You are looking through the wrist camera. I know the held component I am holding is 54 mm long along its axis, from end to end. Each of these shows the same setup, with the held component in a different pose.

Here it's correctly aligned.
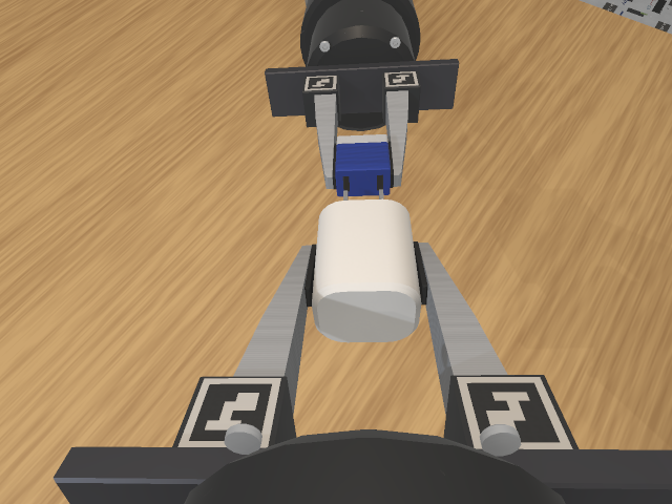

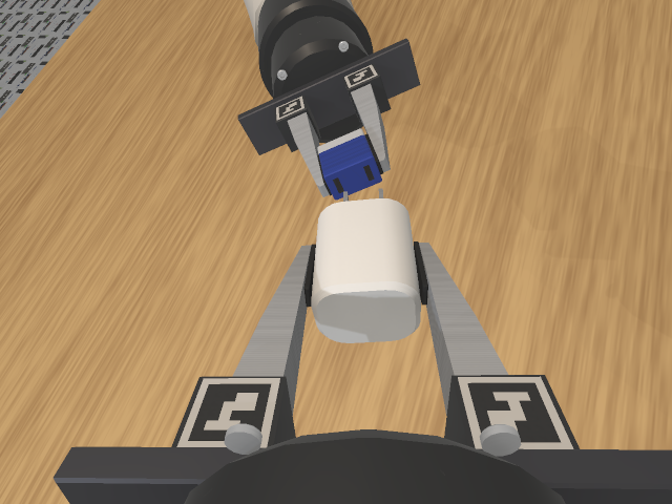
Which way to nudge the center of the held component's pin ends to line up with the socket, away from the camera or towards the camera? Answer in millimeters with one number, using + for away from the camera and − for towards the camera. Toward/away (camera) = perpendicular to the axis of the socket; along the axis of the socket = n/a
+0.3
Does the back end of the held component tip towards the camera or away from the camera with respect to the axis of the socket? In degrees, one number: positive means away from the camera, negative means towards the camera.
+1
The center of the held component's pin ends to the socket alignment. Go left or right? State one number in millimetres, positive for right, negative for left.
-1.6
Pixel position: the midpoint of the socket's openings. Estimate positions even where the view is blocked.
(353, 179)
